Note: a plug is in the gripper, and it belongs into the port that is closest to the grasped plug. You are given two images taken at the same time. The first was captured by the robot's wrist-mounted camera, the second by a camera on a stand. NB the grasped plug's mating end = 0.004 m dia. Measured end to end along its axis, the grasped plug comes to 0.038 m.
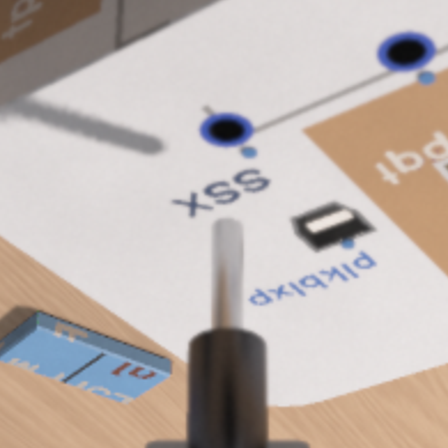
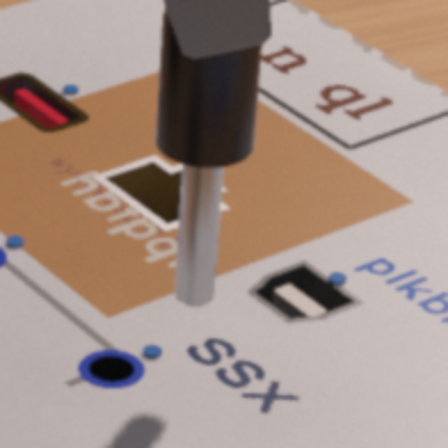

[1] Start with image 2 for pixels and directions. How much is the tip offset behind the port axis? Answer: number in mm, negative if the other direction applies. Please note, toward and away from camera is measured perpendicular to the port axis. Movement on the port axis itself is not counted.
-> +0.7

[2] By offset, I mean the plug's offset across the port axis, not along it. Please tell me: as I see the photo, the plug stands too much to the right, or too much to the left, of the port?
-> Too much to the right

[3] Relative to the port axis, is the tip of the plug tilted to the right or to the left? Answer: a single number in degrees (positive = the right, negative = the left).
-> 0
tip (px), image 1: [227, 222]
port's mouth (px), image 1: [226, 130]
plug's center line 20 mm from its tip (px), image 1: [227, 361]
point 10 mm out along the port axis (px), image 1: [226, 194]
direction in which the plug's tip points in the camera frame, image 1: [0.00, -0.85, 0.53]
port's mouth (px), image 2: [111, 369]
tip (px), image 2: [193, 299]
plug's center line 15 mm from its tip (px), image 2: [202, 170]
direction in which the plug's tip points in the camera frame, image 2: [-0.06, 0.81, 0.59]
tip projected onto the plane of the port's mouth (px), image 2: [189, 369]
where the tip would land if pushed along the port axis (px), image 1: [227, 169]
